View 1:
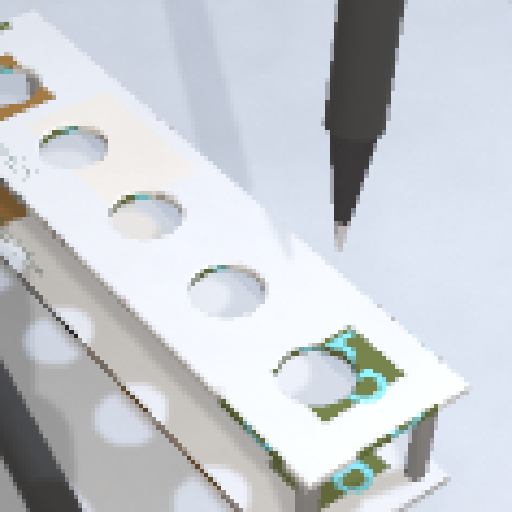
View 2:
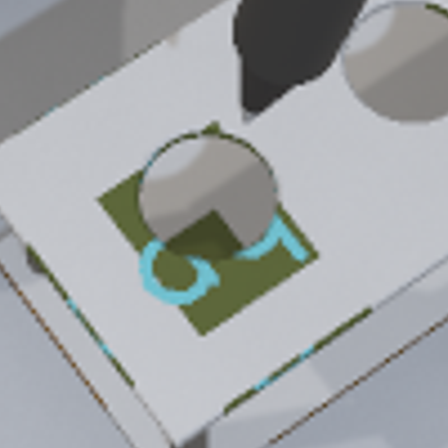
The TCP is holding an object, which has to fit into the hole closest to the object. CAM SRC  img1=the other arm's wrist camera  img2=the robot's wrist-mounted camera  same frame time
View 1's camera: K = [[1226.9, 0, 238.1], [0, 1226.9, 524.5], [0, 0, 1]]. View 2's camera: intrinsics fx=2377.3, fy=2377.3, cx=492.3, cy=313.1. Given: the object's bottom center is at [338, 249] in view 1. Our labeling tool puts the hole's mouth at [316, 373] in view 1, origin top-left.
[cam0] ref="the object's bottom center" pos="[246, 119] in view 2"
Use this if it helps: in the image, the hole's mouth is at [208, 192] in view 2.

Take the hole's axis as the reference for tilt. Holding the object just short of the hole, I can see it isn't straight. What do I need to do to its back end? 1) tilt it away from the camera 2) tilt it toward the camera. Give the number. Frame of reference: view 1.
2
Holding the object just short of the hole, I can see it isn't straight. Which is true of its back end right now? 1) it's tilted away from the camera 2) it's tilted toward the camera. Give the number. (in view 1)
1
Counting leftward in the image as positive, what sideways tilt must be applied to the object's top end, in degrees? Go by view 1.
2°
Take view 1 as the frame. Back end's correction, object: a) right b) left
b
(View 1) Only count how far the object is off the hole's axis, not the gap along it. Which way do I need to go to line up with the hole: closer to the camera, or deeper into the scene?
Closer to the camera.
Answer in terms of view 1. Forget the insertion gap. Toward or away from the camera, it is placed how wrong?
Too far away from the camera
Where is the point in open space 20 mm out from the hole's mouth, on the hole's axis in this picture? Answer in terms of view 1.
[322, 302]
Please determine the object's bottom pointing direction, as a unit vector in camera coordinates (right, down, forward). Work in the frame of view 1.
[-0.05, 0.69, 0.72]
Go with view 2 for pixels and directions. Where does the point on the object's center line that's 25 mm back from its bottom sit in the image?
[285, 35]
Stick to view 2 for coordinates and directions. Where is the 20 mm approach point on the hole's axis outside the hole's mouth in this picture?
[208, 129]
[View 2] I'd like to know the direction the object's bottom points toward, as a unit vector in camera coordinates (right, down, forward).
[-0.25, 0.26, 0.93]
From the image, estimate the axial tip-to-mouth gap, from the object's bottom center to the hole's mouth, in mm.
29.8 mm
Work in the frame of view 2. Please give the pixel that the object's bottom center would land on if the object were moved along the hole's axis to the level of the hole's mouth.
[242, 215]
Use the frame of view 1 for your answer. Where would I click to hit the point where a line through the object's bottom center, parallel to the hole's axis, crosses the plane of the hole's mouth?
[329, 358]
